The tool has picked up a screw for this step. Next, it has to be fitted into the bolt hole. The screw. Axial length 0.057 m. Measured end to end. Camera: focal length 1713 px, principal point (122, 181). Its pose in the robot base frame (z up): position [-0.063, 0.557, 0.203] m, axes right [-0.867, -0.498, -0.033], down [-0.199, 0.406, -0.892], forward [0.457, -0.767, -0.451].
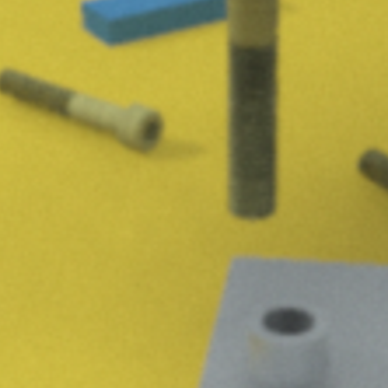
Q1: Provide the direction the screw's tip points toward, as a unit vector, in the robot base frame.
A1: [0.00, 0.00, -1.00]
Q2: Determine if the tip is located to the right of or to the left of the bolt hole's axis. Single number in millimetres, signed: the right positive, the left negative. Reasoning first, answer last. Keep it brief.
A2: Tip at (252, 210), bolt hole at (288, 321)
Gap along the axis ≈ 20.3 mm
Pushed straight in, it lands at (252, 320)
Its miss has a component of 36.1 px to the left
Scale that way ≈ 6.14 px/mm
Offset = 36.1 / 6.14 = 5.9 mm
So: -5.9
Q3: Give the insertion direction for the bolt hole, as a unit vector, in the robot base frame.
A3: [0.00, 0.00, -1.00]
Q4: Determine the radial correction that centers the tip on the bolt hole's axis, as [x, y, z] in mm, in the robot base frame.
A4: [-5.4, -2.3, 0.0]
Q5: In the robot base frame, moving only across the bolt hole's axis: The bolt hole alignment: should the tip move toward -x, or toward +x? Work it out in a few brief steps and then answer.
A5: Move to the right ≈ 5.9 mm, along [-0.90, -0.43, 0.00]
Move away from the viewer ≈ -0.2 mm, along [0.43, -0.90, 0.00]
x: 5.9 × -0.9 + -0.2 × 0.43 = -5.4 mm
So: -x
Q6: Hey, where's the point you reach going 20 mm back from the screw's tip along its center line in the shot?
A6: (252, 94)
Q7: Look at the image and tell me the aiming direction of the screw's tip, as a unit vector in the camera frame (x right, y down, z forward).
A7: [0.03, 0.89, 0.45]
